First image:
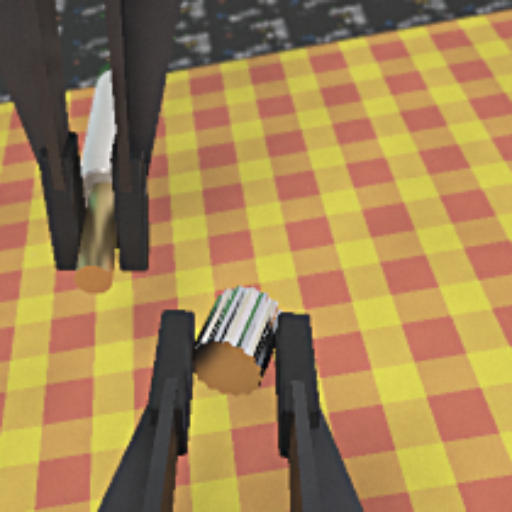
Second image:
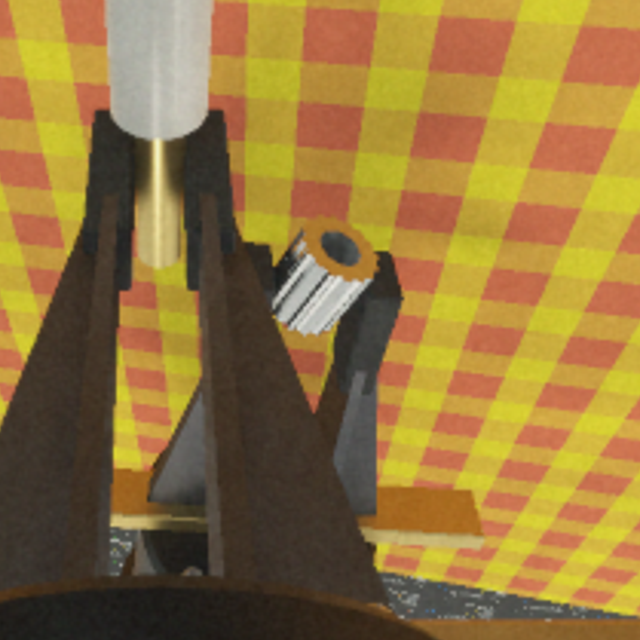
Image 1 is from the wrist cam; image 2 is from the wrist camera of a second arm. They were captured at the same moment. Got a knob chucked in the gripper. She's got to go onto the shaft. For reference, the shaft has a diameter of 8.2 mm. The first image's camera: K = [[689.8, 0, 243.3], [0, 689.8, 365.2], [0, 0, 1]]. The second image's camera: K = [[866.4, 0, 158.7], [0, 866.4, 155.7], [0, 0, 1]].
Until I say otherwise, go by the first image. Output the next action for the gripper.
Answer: Swing the knob's back end 20 deg right, pivoting on its leading end. Shift the knob 34.6 mm left and 3.9 mm towards the camera. Then push it straight on.
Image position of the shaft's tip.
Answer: [93, 280]
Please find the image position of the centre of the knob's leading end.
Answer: [249, 314]
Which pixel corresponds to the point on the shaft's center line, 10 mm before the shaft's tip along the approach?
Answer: [89, 310]
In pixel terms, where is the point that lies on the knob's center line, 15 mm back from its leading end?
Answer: [228, 360]
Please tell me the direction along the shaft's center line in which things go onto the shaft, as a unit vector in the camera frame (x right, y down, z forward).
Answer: [-0.06, -0.73, 0.68]
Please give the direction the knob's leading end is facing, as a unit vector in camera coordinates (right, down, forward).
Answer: [0.29, -0.69, 0.66]
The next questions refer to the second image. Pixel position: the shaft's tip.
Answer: [159, 250]
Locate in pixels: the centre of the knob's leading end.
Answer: [340, 248]
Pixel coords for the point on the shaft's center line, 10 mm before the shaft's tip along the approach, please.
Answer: [159, 284]
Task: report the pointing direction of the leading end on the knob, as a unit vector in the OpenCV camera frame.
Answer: [0.34, -0.68, -0.65]
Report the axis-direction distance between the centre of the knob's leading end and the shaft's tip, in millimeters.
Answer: 5.4 mm
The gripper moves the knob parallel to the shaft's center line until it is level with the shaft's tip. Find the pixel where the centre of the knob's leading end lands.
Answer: [344, 229]
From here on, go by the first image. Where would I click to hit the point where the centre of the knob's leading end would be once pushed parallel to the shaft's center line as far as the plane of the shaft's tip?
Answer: [247, 298]
